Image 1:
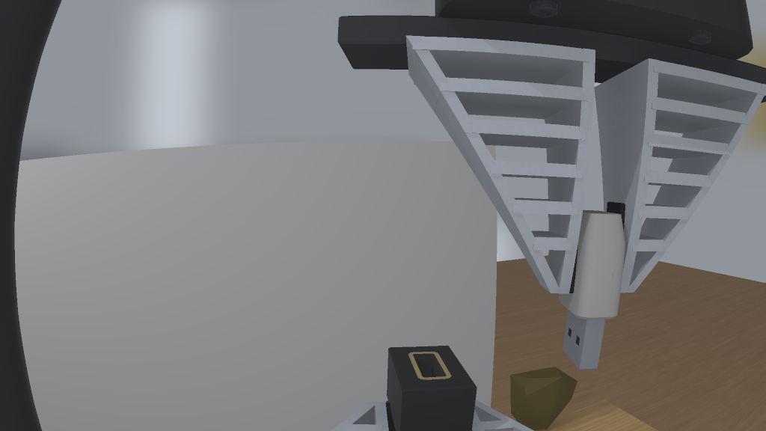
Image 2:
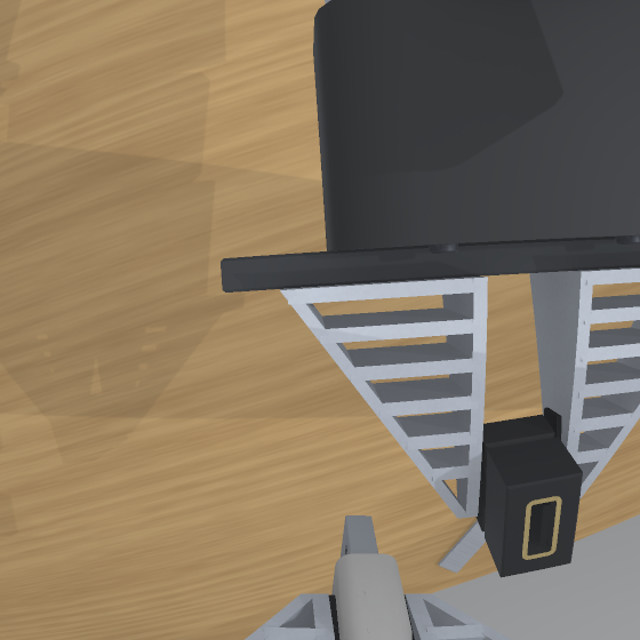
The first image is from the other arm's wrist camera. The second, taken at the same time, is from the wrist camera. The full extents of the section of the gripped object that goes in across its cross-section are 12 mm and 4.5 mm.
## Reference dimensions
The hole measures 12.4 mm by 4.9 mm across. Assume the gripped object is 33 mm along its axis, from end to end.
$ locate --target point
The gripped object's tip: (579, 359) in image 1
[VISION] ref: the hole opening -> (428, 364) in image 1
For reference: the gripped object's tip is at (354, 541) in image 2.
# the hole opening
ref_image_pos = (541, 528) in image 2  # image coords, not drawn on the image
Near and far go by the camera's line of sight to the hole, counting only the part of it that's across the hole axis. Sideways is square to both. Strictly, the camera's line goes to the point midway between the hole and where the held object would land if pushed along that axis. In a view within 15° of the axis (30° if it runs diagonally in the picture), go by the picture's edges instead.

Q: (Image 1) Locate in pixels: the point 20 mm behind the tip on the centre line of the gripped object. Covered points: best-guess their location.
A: (590, 273)

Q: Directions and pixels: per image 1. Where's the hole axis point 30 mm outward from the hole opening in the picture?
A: (436, 224)

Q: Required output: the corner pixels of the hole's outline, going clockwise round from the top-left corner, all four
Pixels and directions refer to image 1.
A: (412, 354), (433, 353), (447, 376), (422, 377)

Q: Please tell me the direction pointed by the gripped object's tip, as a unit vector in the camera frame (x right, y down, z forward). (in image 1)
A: [-0.03, 1.00, 0.08]

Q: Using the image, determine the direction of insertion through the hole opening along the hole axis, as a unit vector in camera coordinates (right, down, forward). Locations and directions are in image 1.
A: [-0.03, 1.00, 0.08]

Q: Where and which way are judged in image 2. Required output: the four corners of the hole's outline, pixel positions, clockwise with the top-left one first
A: (531, 505), (556, 500), (551, 551), (526, 556)

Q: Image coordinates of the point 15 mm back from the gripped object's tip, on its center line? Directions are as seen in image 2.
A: (363, 601)

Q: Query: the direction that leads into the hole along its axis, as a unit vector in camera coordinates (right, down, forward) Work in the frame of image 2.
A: [-0.04, -0.34, 0.94]

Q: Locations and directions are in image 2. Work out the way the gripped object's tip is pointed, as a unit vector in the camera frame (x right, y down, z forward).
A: [-0.04, -0.34, 0.94]

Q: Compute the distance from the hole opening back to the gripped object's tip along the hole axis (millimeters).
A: 0

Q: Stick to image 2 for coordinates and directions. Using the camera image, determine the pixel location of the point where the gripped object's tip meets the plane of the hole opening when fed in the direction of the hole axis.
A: (354, 540)

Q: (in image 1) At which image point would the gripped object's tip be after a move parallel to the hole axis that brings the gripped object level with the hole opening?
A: (579, 360)

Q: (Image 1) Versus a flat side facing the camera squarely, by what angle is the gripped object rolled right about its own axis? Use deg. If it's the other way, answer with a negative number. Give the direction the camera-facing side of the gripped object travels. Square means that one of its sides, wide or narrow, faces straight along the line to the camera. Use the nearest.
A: +24

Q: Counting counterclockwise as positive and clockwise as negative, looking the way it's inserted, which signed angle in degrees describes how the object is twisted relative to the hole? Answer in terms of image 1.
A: -10°

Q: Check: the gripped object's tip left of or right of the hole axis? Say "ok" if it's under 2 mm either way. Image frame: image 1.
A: Right

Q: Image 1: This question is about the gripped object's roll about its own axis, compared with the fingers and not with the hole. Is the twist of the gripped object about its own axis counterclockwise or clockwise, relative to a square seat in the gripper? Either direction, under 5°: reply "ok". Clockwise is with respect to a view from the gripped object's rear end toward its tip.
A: ok
